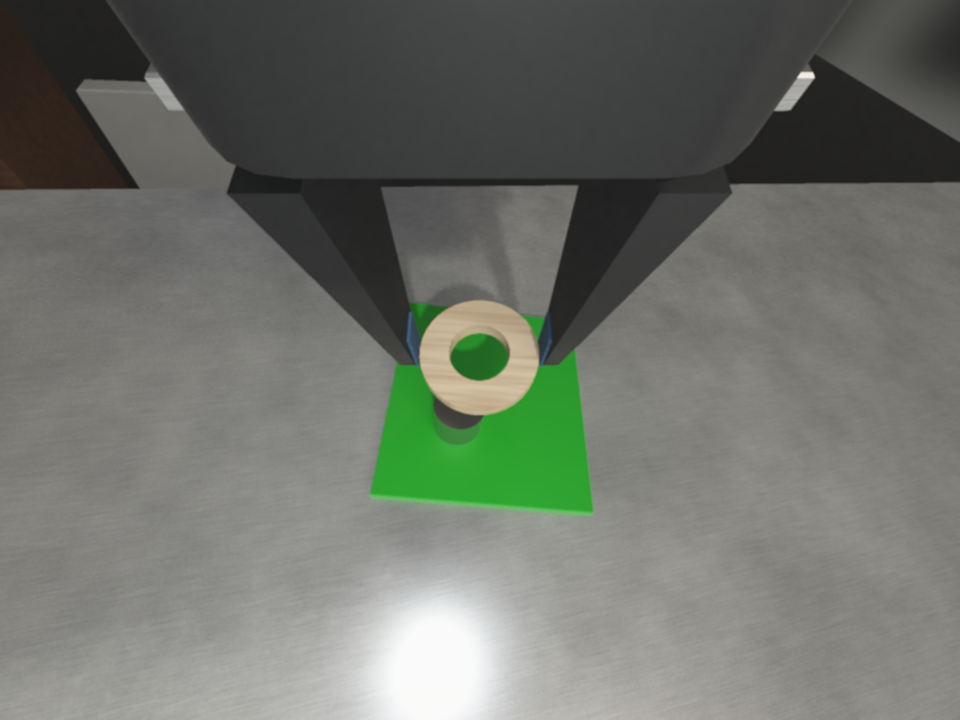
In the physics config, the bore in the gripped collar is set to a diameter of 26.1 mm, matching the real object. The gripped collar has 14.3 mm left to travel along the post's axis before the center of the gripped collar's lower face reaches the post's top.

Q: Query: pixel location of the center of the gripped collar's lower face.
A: [479, 359]

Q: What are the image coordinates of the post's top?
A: [459, 405]

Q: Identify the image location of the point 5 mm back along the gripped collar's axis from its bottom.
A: [479, 354]

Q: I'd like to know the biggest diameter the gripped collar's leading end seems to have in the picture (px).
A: 114 px

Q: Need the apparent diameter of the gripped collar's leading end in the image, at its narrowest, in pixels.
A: 105 px

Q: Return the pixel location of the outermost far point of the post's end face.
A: [464, 382]

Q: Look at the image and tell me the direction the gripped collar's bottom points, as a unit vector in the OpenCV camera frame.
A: [0.00, 0.39, 0.92]

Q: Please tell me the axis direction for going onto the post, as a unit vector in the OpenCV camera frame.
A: [-0.12, 0.56, 0.82]

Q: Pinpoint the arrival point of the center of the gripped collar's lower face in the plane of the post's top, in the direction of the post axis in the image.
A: [475, 376]

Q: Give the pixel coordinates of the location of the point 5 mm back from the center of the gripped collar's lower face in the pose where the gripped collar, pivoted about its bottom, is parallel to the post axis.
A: [480, 353]

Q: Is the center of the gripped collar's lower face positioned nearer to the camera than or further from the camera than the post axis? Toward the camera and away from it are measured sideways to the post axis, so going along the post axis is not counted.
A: further

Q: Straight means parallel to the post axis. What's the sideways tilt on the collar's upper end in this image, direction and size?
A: Left, 5°

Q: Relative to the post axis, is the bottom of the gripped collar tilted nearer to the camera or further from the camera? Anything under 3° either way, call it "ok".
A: further

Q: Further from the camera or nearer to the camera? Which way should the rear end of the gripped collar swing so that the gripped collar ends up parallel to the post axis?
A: further
